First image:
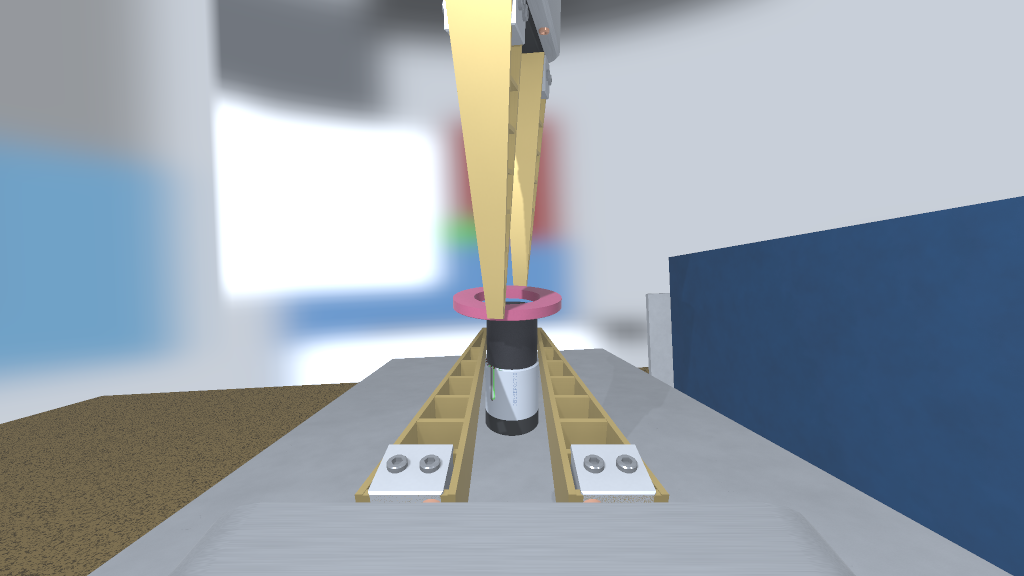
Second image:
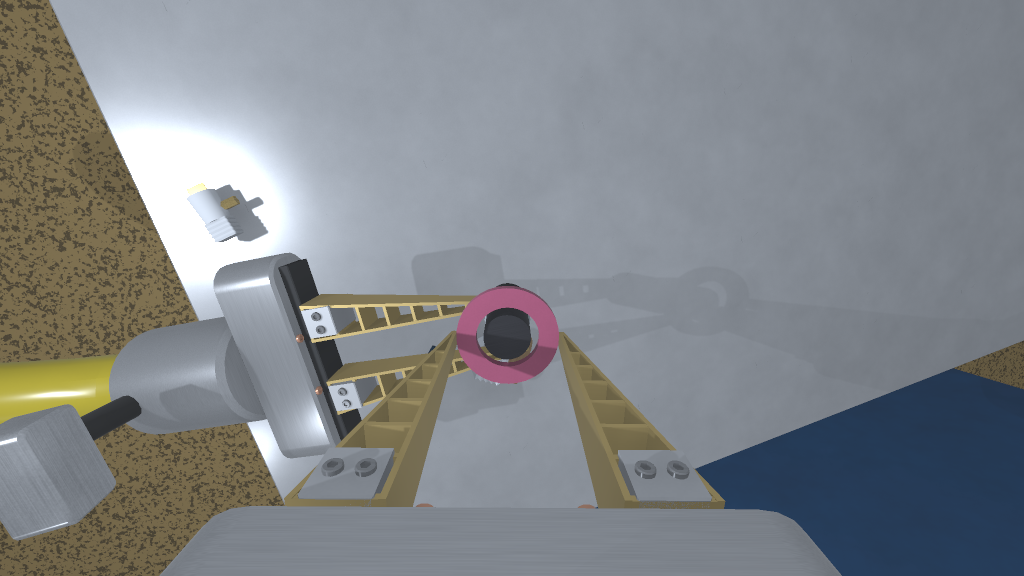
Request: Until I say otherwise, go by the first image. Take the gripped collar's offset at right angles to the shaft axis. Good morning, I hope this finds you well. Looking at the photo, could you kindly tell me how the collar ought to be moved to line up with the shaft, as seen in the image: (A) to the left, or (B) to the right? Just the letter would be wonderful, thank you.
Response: B

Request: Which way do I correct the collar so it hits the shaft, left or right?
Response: right

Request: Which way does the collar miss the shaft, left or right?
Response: left
